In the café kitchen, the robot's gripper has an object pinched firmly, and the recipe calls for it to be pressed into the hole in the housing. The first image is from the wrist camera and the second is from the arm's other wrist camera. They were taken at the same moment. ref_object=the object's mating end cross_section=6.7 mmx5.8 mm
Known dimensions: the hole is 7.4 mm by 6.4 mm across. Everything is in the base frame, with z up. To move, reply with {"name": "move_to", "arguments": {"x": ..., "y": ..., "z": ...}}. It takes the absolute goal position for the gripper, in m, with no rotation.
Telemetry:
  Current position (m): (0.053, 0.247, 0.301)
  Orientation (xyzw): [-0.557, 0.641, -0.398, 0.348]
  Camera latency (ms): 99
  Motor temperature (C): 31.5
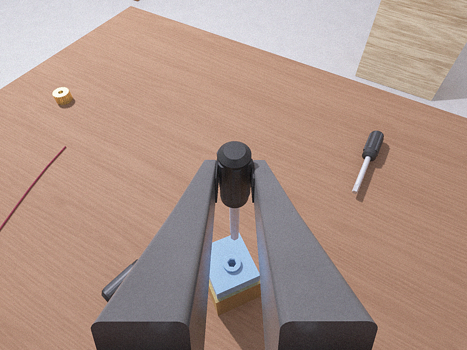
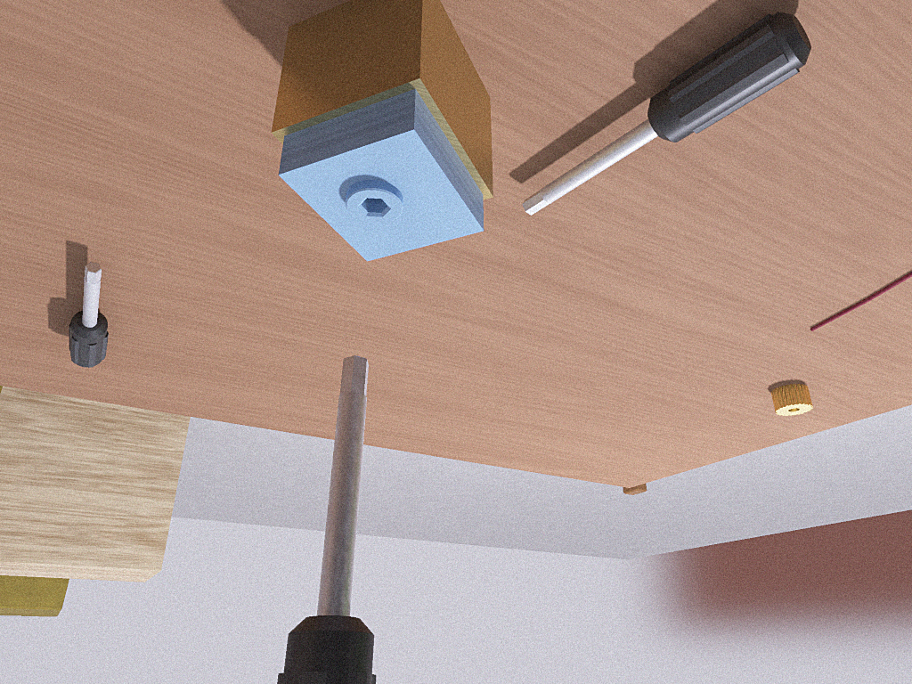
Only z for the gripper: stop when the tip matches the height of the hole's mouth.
{"name": "move_to", "arguments": {"x": 0.053, "y": 0.247, "z": 0.256}}
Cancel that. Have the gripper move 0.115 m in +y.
{"name": "move_to", "arguments": {"x": 0.053, "y": 0.362, "z": 0.301}}
